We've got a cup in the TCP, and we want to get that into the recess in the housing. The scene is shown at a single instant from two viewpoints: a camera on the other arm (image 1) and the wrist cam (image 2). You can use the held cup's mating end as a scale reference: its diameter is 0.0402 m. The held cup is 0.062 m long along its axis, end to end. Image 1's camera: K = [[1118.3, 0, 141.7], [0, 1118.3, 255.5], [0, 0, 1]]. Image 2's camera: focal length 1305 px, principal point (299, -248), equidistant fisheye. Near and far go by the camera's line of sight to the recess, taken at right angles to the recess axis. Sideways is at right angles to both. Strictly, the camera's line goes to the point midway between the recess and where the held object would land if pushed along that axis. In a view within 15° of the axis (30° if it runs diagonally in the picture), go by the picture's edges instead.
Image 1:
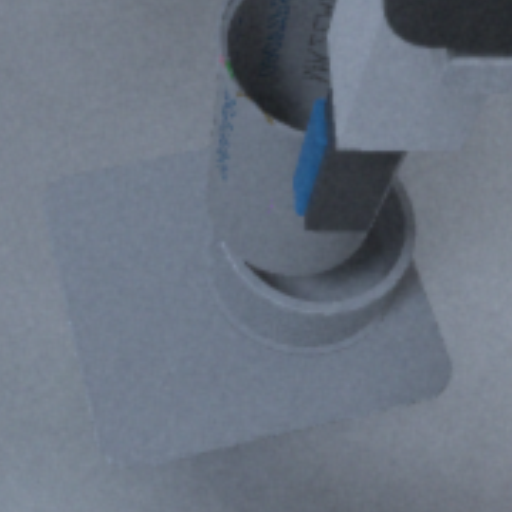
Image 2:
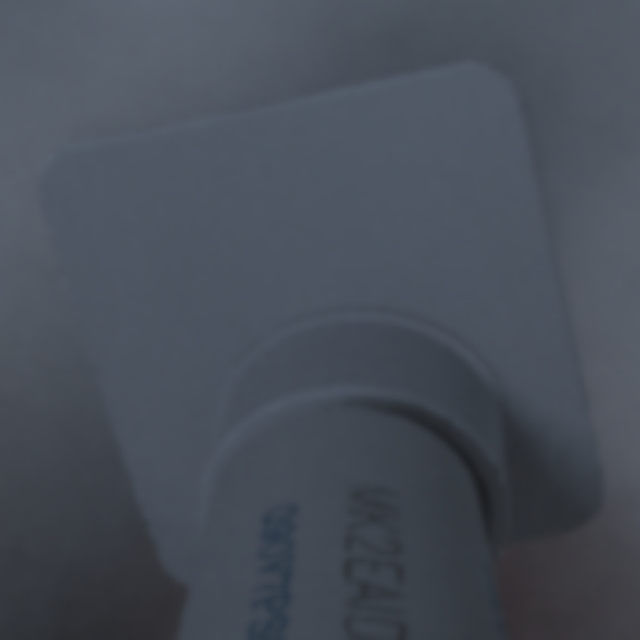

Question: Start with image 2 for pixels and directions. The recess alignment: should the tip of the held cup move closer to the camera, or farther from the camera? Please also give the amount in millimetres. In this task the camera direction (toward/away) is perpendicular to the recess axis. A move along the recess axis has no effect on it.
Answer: farther, 8.9 mm
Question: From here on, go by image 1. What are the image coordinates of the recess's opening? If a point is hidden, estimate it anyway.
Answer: (317, 219)
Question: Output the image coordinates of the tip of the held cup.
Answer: (289, 200)
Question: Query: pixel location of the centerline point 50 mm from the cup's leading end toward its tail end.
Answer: (324, 78)
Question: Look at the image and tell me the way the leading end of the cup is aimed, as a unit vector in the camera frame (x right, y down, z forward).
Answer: [-0.02, 0.45, 0.89]
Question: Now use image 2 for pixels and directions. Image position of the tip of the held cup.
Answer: (343, 518)
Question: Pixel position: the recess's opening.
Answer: (353, 520)
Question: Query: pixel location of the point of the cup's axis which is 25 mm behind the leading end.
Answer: (342, 617)
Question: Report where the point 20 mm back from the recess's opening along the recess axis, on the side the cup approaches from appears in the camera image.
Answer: (346, 592)
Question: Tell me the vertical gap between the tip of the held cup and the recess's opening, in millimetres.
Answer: 12.5 mm
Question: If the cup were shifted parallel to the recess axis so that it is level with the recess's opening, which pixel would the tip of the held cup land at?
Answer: (348, 476)
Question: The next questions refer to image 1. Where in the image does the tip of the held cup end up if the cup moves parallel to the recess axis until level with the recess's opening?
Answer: (282, 222)
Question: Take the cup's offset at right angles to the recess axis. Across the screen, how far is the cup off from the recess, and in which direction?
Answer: 8.0 mm to the left
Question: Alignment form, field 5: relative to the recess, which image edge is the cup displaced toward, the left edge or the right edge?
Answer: Left edge
